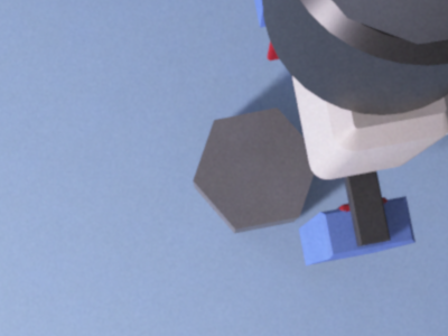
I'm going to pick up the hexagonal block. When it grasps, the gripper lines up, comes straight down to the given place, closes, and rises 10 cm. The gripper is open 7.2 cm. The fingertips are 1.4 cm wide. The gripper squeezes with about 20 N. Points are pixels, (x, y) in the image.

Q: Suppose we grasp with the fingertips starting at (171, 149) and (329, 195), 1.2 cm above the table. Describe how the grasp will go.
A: It's held firmly, and lifts cleanly.
